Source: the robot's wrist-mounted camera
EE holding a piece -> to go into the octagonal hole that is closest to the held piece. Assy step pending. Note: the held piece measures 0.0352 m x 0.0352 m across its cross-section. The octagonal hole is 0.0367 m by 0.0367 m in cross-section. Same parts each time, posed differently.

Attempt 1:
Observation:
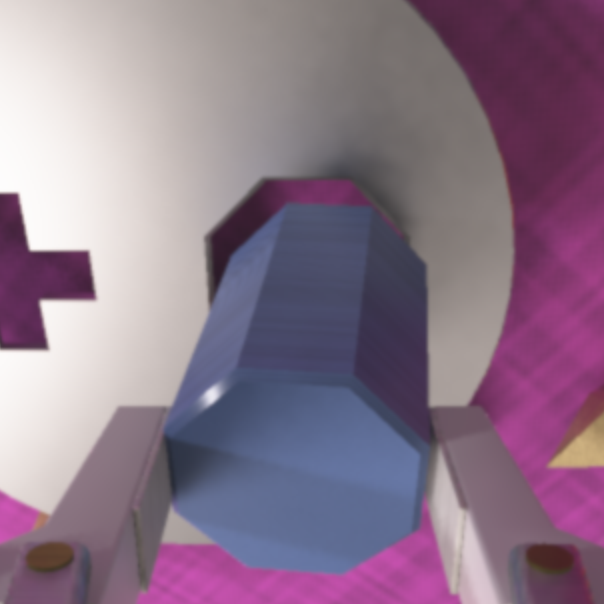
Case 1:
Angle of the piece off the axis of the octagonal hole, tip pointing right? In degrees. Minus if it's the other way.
+6
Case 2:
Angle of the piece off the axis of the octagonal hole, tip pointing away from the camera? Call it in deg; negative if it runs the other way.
-2
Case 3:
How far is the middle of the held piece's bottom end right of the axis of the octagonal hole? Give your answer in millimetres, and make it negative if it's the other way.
+3.9
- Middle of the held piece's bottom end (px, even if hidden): [328, 293]
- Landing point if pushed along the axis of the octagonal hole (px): [327, 276]

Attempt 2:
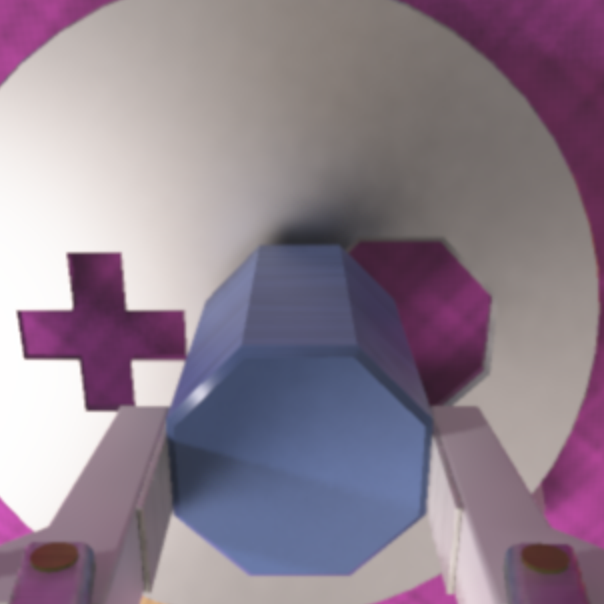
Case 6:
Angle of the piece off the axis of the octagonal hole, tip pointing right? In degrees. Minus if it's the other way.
0
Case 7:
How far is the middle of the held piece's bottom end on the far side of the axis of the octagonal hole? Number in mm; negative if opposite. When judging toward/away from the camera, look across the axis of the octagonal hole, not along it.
-4.7
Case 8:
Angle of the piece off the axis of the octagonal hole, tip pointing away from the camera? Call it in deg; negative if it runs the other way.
0
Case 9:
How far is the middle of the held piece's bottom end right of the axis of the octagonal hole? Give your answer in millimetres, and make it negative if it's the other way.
-18.4
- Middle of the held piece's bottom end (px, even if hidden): [299, 335]
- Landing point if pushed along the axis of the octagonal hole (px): [299, 328]

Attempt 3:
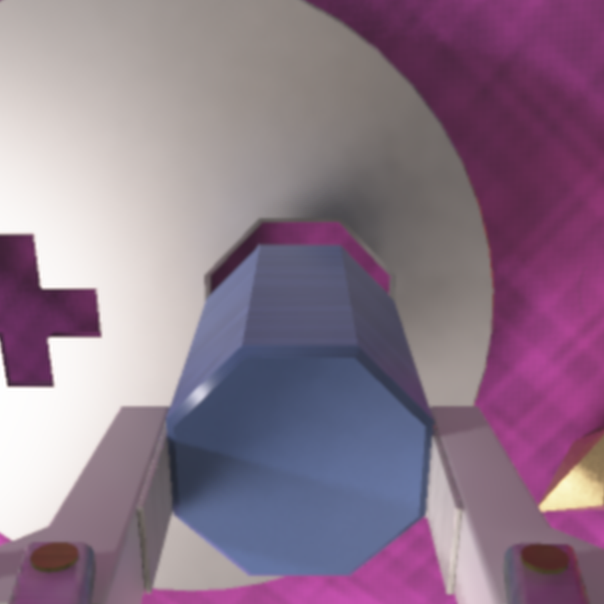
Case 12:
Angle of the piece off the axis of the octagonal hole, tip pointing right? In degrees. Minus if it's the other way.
0
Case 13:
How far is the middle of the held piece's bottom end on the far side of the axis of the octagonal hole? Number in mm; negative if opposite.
0.0
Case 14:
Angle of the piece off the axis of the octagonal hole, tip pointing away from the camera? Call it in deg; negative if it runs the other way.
0
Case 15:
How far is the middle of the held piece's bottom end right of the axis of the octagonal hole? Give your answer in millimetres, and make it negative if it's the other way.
0.0
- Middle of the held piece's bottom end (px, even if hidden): [299, 335]
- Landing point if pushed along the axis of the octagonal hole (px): [299, 313]

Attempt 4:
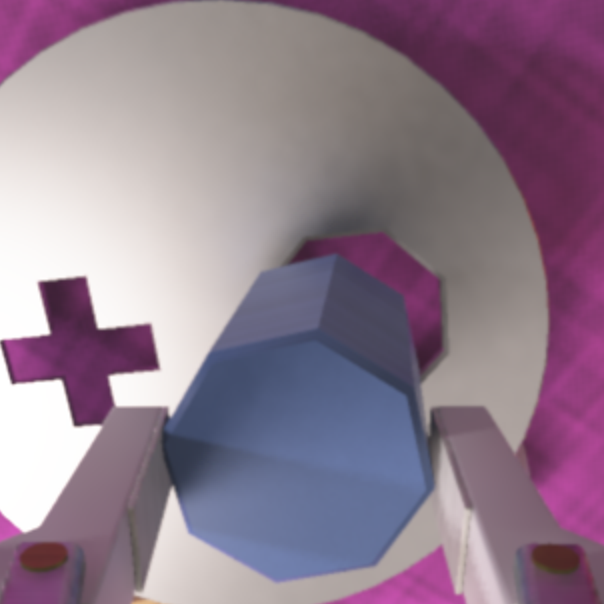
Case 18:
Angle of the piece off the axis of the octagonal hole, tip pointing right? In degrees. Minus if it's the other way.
+3
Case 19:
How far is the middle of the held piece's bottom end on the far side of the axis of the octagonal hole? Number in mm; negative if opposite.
+0.5
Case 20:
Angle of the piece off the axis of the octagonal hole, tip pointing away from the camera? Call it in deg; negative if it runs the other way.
+3
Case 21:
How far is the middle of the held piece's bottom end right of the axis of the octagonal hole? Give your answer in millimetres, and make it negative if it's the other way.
-6.6
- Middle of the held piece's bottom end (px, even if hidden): [321, 350]
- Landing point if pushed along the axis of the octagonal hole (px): [321, 330]

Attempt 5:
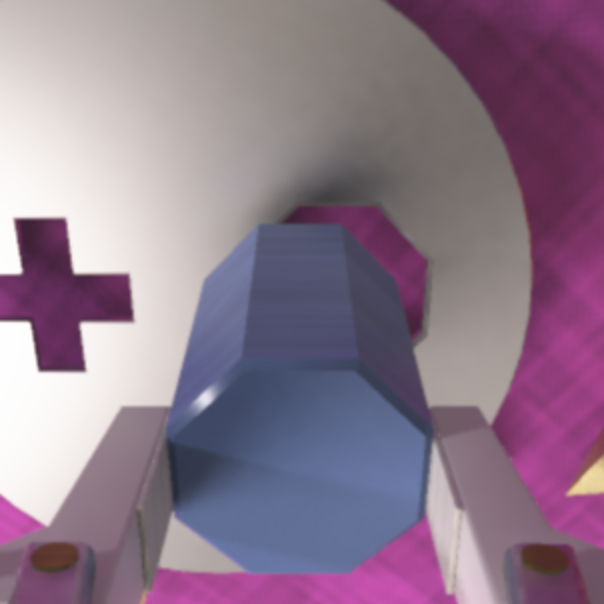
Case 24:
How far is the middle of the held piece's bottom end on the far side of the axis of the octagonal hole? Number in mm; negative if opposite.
-2.0
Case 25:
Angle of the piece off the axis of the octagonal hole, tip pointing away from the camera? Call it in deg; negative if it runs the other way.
-3
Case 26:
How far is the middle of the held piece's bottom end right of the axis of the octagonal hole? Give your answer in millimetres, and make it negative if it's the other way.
-7.1
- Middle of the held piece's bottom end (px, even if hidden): [299, 313]
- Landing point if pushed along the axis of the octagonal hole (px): [299, 291]

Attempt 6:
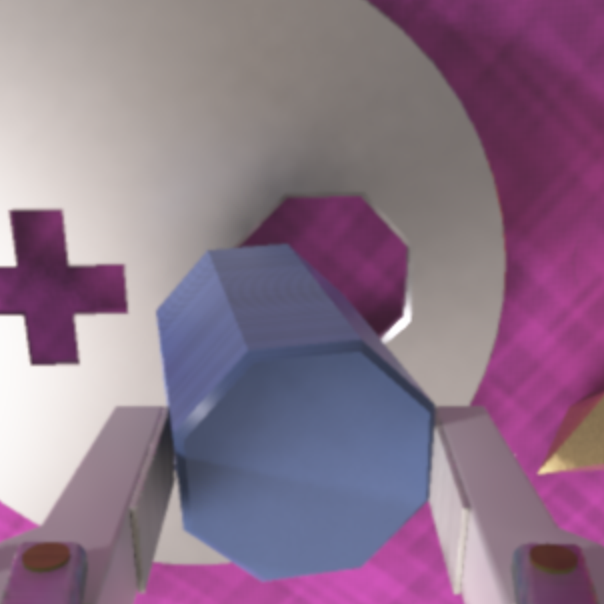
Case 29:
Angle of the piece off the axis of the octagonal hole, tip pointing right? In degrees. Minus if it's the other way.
-6
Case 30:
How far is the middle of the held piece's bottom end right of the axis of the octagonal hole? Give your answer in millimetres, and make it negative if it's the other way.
-16.4
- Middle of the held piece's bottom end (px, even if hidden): [252, 337]
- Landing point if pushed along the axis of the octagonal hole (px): [247, 304]

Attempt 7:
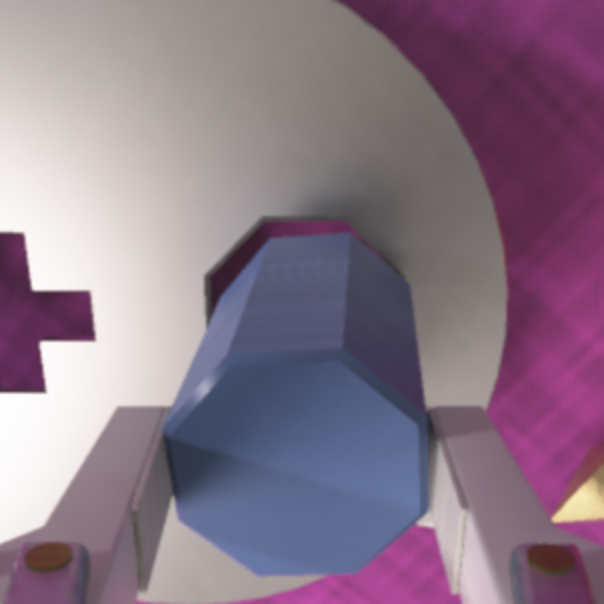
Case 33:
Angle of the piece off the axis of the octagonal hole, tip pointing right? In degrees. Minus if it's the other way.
+4
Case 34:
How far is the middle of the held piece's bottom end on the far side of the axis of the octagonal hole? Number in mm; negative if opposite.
+0.1
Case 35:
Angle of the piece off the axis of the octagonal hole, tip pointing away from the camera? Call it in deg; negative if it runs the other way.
-2
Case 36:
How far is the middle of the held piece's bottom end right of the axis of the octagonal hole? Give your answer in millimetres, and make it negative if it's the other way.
+2.6
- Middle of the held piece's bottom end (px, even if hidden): [318, 325]
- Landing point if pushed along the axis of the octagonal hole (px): [317, 317]

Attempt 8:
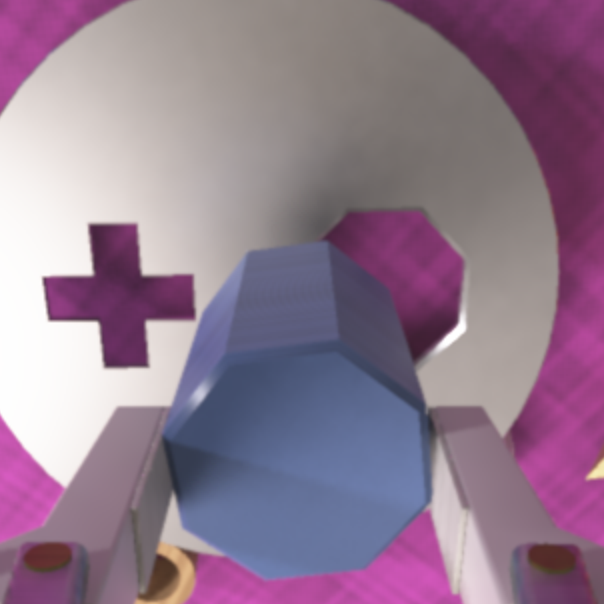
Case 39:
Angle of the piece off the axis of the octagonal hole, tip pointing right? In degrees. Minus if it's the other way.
+2
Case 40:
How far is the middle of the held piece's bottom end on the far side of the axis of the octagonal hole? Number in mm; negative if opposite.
-6.0
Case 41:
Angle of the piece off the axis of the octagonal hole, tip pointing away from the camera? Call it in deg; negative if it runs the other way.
+1
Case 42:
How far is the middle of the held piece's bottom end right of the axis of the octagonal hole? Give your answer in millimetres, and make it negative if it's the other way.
-18.1
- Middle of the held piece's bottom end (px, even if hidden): [300, 335]
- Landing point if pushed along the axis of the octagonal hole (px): [295, 292]
